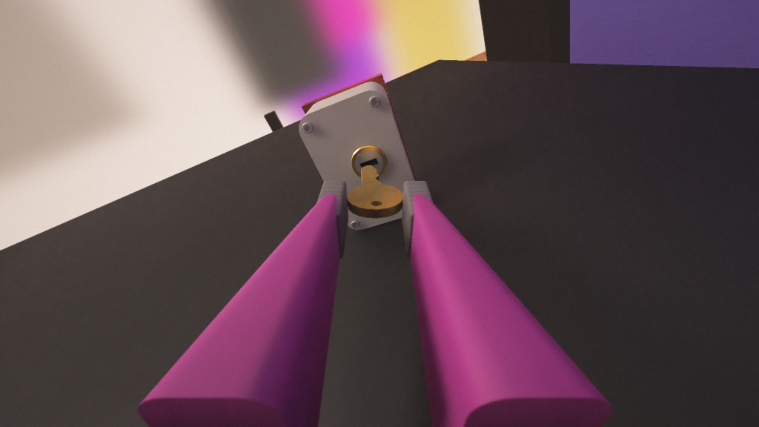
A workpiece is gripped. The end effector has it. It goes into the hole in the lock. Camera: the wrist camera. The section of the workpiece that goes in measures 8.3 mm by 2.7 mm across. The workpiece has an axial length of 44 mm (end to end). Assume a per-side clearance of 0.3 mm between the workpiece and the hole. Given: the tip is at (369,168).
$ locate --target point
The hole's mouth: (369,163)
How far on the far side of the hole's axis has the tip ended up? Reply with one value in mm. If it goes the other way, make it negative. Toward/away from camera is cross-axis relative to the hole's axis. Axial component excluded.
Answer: 0.1

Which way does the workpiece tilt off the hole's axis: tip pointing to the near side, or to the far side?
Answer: Far side

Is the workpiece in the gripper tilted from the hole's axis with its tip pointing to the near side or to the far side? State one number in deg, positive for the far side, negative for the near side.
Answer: 3

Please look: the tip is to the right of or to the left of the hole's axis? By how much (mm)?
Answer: Right, 0.2 mm

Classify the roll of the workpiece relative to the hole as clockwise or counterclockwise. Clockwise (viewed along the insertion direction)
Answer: Clockwise

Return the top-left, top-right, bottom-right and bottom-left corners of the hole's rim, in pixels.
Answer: (359,163), (376,157), (378,163), (362,169)

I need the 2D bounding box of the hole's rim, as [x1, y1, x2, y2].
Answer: [359, 157, 378, 169]

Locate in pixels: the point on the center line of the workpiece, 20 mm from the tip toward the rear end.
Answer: (372,185)

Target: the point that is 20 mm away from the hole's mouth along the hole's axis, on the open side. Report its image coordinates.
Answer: (368,181)

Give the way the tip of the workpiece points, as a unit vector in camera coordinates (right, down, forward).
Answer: [-0.09, -0.49, 0.87]

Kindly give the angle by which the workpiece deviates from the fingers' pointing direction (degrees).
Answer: 6°

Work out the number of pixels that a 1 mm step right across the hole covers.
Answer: 2.0

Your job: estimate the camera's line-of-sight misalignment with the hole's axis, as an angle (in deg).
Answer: 23°

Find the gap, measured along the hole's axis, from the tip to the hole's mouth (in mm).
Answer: 5.0 mm

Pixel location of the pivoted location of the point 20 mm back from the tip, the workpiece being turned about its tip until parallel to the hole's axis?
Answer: (368,187)

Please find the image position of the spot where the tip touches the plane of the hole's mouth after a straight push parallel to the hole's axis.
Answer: (369,163)
